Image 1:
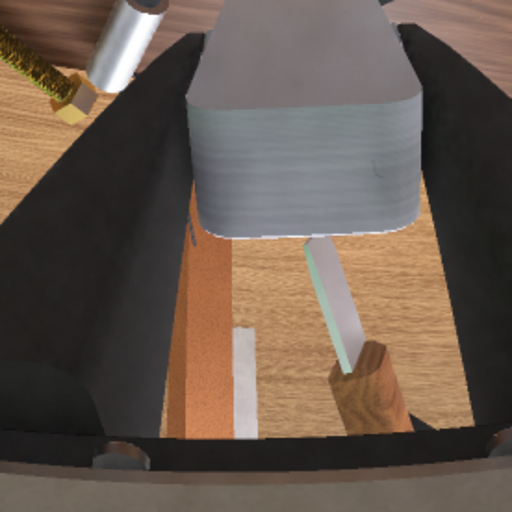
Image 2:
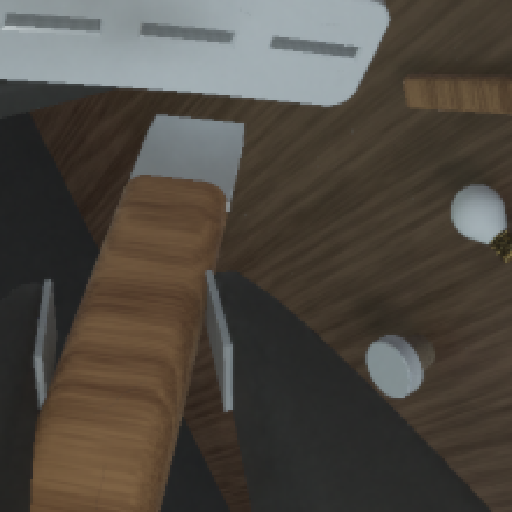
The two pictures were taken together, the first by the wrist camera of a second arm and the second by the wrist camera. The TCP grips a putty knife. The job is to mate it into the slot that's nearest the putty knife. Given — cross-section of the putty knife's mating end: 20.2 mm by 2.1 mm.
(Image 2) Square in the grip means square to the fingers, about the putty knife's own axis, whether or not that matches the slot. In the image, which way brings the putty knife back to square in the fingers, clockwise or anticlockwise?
anticlockwise
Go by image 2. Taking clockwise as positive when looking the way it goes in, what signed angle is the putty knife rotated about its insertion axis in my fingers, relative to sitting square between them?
2.4°
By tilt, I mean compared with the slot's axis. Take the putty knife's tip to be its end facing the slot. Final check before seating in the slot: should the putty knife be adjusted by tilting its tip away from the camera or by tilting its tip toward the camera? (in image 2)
It should be adjusted by tilting its tip 21.0° toward the camera.
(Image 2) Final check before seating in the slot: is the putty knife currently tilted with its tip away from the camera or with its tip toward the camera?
It is tilted with its tip 21.0° away from the camera.
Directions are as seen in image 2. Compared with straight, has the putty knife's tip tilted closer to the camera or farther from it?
Farther from the camera.
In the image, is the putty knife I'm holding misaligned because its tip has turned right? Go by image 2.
Yes
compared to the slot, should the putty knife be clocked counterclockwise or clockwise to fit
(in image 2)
clockwise
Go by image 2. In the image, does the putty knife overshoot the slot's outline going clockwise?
No.
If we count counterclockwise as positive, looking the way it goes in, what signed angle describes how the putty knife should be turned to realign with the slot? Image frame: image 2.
-11.2°
